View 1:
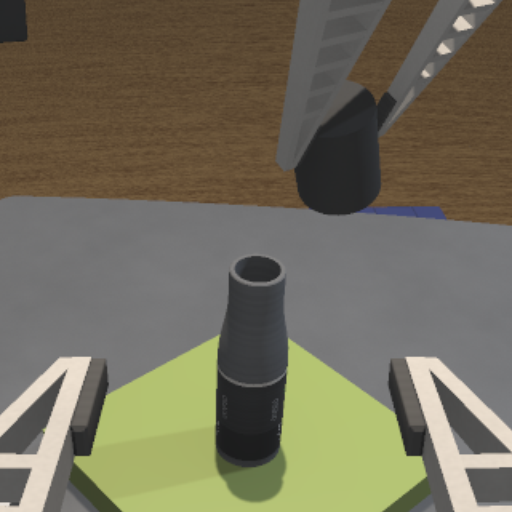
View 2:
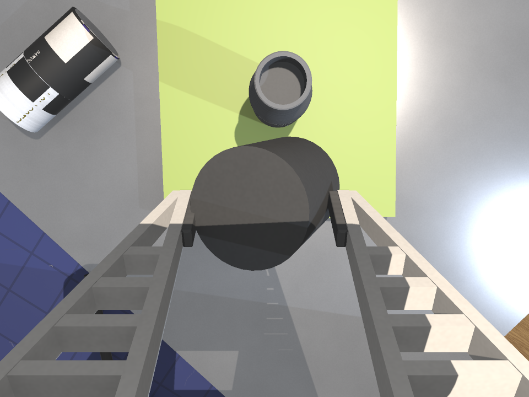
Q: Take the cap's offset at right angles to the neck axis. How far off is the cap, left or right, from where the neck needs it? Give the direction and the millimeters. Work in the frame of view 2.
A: 0.8 mm right
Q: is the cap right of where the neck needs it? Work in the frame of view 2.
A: yes
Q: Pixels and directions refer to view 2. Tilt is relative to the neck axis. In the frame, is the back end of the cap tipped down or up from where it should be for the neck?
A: down
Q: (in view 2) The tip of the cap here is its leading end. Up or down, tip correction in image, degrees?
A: Down 4°
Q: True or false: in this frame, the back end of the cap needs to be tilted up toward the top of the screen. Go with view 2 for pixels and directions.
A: True
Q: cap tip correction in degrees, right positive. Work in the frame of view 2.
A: -19
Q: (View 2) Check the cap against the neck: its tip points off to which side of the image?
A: Right
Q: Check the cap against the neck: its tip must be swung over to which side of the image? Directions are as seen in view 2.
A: Left
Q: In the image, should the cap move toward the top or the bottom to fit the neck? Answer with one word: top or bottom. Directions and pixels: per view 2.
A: top
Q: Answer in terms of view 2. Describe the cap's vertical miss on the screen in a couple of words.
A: Too far down
